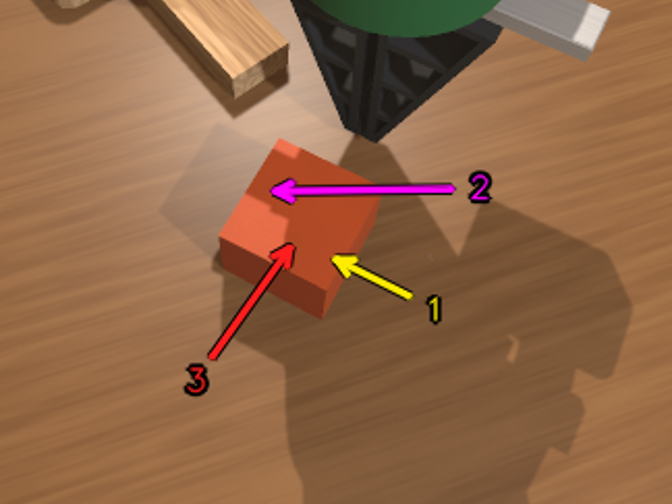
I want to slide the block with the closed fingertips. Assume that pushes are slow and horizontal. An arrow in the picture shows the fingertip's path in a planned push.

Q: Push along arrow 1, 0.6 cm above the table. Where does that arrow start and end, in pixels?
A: From (409, 296) to (336, 259)

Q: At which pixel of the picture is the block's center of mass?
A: (300, 229)

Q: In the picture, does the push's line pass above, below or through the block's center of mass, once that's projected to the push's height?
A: Through it

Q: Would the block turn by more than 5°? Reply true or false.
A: false
